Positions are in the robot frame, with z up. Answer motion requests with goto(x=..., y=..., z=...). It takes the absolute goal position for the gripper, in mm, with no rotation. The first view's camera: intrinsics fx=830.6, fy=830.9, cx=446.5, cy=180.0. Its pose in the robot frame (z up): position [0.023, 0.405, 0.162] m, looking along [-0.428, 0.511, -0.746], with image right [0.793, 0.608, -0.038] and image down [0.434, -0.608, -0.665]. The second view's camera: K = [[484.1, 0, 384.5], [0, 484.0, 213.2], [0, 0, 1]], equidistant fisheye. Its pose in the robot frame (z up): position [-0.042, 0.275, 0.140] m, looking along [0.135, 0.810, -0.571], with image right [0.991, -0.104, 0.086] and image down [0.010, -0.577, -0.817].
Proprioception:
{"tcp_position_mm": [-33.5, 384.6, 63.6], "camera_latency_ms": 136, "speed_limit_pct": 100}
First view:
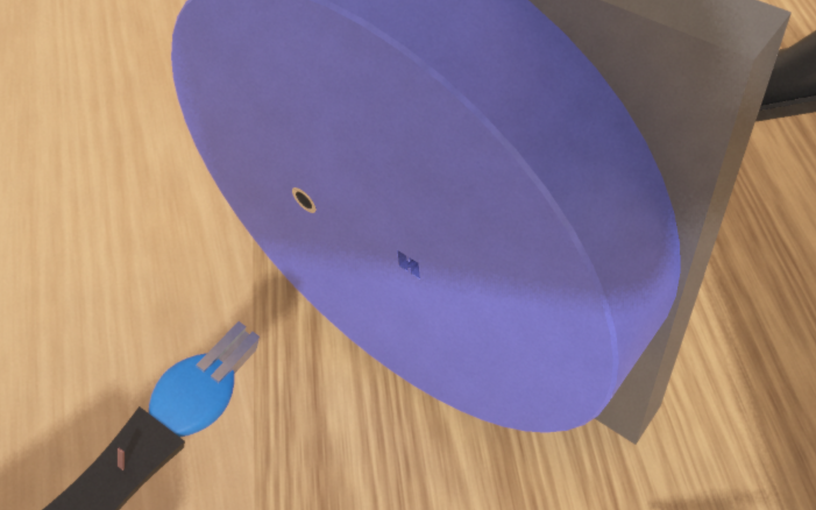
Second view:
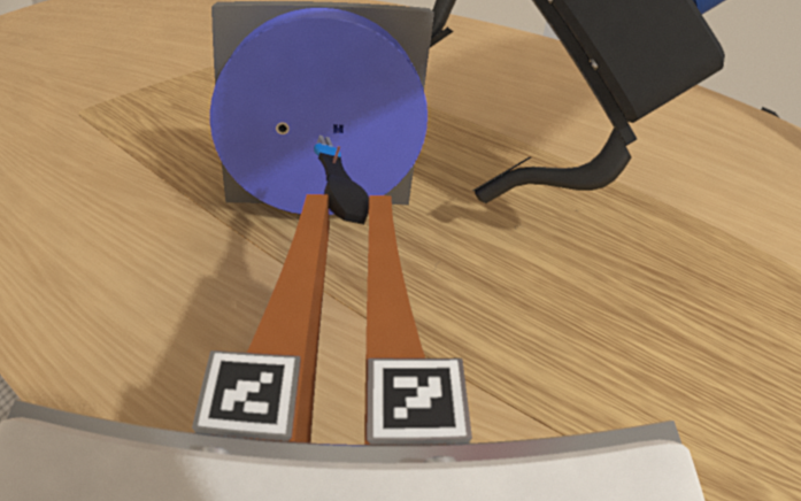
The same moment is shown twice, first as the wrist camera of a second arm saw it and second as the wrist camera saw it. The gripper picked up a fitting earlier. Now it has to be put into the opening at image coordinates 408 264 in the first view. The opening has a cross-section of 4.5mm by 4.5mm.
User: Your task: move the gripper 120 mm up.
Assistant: goto(x=-33.5, y=384.6, z=183.6)
